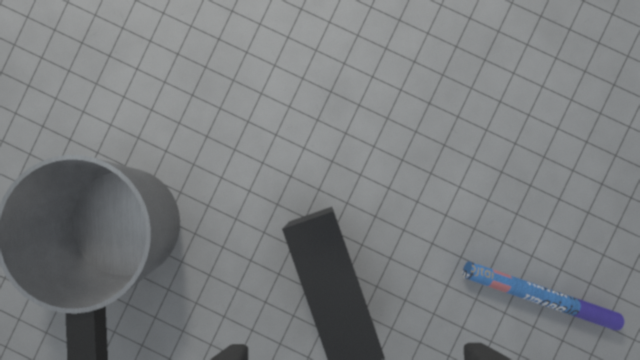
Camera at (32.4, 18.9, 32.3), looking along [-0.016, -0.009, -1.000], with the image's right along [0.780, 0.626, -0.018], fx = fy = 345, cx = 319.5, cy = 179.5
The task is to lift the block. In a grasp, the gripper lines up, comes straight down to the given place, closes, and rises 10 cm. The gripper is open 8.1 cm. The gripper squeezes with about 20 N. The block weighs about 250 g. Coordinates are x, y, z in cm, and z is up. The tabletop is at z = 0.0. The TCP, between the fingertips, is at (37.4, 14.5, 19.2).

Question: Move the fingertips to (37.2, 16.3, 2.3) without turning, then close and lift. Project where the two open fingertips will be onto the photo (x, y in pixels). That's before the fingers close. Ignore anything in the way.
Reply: (303, 239) and (397, 238)

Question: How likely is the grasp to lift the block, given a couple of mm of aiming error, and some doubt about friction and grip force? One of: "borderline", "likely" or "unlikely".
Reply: unlikely

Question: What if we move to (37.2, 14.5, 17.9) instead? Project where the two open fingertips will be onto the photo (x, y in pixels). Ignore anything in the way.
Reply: (252, 335) and (448, 334)

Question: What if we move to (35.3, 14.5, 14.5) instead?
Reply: (237, 282) and (395, 281)

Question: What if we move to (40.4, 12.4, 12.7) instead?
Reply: (293, 359) and (436, 358)
